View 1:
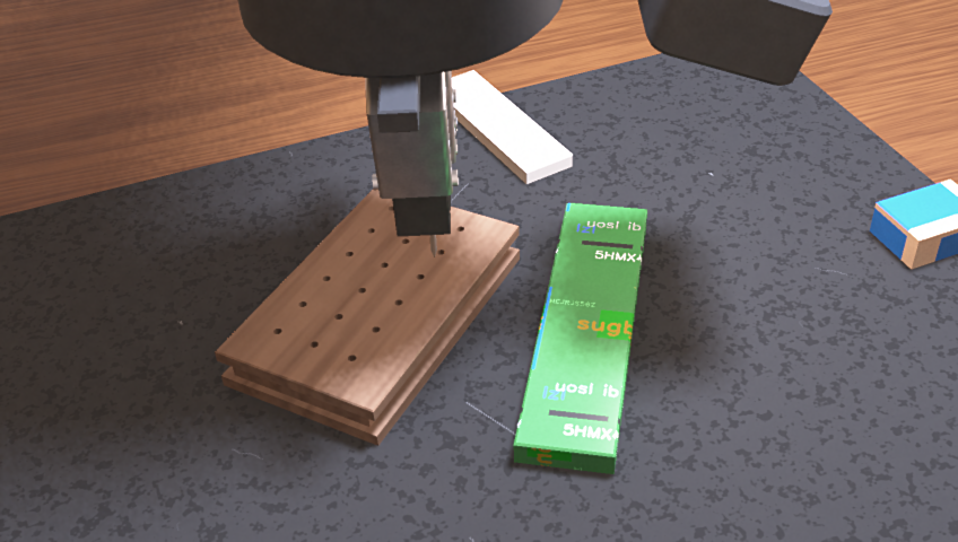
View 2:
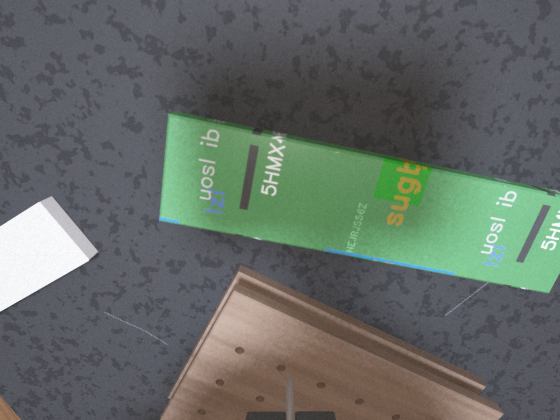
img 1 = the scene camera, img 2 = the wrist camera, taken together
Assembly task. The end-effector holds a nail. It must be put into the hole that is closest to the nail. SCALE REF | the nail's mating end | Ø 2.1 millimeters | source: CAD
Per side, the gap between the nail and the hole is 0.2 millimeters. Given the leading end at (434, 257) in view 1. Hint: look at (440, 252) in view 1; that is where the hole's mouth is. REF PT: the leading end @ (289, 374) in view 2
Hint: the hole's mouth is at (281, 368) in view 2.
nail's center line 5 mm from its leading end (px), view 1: (433, 244)
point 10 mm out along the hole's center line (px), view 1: (438, 227)
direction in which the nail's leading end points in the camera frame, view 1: [0.03, 0.75, 0.66]
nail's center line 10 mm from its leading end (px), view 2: (290, 404)
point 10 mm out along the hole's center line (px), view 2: (280, 398)
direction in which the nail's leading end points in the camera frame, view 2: [0.00, -0.33, 0.94]
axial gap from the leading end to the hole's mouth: 0 mm
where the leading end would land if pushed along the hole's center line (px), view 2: (289, 373)
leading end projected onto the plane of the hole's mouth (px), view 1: (434, 257)
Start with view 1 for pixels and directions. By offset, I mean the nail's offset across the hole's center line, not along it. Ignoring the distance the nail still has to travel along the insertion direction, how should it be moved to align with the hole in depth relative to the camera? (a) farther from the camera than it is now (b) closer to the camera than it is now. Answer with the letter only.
a
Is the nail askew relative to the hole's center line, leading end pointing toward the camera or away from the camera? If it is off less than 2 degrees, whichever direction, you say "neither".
neither
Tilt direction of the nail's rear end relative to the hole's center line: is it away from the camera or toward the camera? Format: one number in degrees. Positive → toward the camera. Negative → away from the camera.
0
